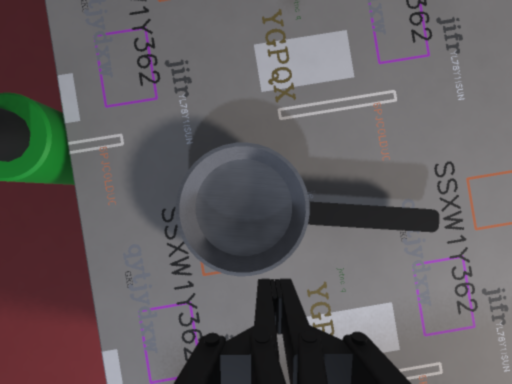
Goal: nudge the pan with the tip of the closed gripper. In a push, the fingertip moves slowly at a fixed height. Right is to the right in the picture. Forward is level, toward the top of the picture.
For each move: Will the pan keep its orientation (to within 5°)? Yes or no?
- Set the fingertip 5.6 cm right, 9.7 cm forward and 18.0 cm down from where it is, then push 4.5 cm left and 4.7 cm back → Yes
